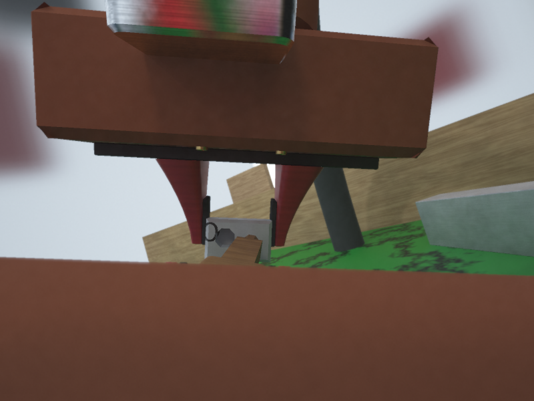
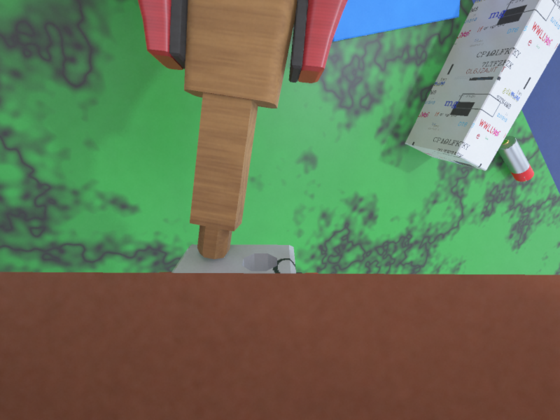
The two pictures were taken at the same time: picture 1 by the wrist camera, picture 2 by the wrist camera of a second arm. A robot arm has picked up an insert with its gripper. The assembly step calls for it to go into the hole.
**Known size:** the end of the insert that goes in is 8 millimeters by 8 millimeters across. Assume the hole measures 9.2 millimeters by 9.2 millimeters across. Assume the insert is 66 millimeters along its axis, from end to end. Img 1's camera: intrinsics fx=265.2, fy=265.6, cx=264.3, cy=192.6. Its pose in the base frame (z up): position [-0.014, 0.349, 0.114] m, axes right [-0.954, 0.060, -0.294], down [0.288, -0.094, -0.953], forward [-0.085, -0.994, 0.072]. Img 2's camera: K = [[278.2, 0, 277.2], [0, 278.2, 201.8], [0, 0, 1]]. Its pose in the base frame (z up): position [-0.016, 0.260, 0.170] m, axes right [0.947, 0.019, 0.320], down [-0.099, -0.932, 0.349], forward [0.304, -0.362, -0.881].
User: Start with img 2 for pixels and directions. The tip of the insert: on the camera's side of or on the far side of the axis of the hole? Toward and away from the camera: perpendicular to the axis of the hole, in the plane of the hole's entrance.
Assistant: Far side

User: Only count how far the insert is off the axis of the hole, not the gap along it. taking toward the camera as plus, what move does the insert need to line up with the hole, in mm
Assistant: +3.7 mm

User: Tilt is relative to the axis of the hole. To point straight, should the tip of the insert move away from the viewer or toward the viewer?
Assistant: away

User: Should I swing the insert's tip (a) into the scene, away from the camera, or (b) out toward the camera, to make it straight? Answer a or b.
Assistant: a

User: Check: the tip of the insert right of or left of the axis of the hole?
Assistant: Left

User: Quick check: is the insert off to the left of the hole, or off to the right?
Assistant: It's off to the left.

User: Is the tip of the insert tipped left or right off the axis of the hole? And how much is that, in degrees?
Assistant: Left, 10°

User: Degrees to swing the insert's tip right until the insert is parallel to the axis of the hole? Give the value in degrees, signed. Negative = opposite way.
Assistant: 10
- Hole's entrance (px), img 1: (224, 238)
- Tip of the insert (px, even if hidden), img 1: (251, 242)
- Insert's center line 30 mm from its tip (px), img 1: (240, 263)
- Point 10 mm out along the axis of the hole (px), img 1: (223, 240)
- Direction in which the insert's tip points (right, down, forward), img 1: [0.09, -0.08, 0.99]
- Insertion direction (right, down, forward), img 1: [-0.08, 0.04, 1.00]
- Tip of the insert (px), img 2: (213, 253)
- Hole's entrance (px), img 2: (259, 261)
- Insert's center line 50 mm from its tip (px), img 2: (237, 56)
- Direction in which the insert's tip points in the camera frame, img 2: [-0.16, 0.97, 0.19]
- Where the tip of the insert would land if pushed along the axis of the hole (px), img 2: (213, 258)
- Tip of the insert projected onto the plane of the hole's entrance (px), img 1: (251, 241)

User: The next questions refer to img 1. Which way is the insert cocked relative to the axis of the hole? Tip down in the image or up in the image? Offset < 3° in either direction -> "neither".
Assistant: Up

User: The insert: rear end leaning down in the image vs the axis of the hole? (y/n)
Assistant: Yes
